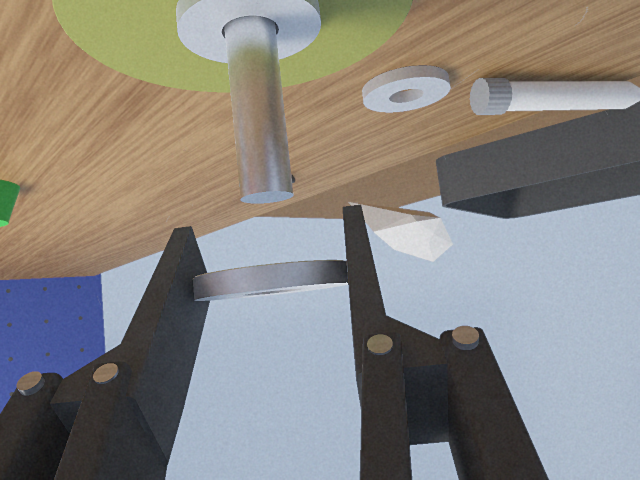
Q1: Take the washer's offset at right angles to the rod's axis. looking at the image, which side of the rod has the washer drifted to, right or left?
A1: left

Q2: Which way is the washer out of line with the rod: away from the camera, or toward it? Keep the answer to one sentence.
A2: It is out of line toward the camera.

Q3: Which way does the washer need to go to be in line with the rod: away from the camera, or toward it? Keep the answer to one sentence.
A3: It needs to go away from the camera.
